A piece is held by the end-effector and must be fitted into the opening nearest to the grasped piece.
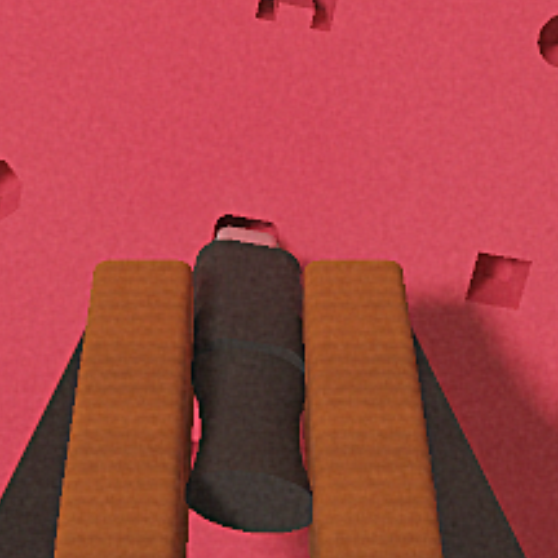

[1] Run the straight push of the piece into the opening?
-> Yes. It's lined up and straight, so slide it straight in.
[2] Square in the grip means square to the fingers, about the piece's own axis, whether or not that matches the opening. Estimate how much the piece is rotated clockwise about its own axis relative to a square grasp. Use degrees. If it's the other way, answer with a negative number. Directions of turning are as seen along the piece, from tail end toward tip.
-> 12
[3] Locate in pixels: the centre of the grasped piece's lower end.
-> (245, 245)
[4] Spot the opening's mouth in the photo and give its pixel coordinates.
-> (245, 236)
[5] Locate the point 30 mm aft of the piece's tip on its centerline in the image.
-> (251, 483)
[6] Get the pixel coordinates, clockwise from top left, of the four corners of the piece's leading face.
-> (219, 223), (279, 234), (271, 267), (212, 256)
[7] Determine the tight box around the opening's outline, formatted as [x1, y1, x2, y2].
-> [212, 214, 278, 257]
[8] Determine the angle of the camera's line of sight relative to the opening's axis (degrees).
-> 25°
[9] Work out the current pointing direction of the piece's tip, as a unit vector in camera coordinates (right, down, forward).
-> [-0.01, -0.41, 0.91]
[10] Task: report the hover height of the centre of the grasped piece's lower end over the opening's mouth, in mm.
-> 1.3 mm
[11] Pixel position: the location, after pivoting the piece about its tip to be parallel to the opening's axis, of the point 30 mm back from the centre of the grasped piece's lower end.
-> (254, 483)
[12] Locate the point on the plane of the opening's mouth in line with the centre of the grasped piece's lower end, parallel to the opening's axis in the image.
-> (245, 237)
